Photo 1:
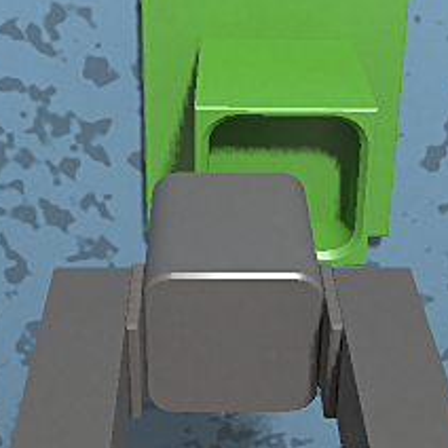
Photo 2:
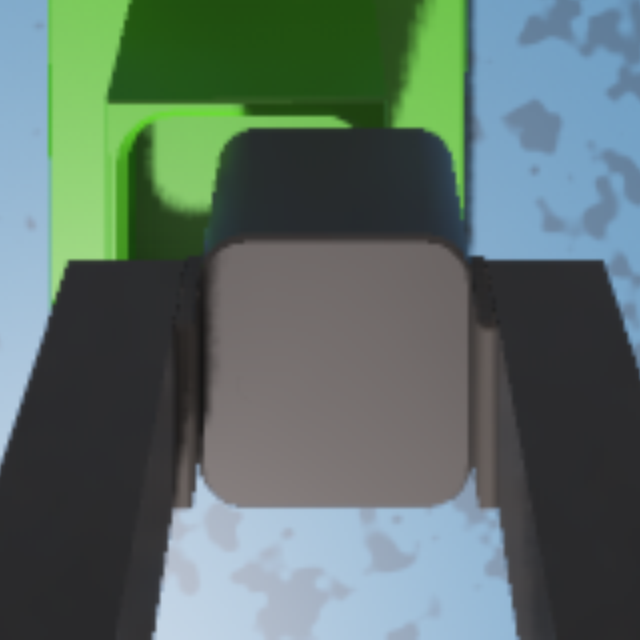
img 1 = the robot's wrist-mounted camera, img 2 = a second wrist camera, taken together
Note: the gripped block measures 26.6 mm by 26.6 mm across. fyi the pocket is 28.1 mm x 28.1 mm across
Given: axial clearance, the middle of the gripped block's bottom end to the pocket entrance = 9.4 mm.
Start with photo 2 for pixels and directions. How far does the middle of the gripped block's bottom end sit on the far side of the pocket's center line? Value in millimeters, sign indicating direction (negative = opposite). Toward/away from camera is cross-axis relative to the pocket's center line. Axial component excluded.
-3.9
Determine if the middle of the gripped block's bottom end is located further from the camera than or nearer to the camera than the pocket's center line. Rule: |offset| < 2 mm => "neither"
nearer
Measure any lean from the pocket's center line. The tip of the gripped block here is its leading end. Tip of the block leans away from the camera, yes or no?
Yes
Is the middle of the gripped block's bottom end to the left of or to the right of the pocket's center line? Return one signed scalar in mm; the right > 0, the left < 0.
10.2
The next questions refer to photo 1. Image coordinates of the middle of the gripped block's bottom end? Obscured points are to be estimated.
[227, 234]
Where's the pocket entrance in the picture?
[283, 189]
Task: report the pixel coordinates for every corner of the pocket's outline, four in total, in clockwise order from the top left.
[207, 120], [363, 122], [354, 255], [207, 252]
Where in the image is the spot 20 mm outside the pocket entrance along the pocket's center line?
[290, 250]
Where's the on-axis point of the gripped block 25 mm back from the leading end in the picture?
[231, 332]
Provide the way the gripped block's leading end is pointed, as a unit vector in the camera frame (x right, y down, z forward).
[0.00, -0.41, 0.91]
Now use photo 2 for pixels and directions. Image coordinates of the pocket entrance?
[246, 237]
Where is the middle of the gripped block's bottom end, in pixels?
[335, 243]
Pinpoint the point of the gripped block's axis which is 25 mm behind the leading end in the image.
[335, 356]
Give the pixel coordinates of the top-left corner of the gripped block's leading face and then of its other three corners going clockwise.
[222, 130], [448, 130], [448, 356], [222, 356]
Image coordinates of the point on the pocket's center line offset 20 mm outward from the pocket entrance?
[242, 330]
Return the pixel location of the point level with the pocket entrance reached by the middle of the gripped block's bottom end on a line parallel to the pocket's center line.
[333, 203]
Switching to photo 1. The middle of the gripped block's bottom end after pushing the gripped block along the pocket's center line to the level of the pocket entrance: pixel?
[228, 207]
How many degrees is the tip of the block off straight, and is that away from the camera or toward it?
3°, toward the camera
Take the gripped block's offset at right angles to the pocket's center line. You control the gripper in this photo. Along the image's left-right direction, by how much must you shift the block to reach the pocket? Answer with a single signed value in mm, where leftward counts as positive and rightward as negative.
-10.5 mm
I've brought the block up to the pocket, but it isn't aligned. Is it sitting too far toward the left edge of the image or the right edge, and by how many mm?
The left edge, 10.5 mm
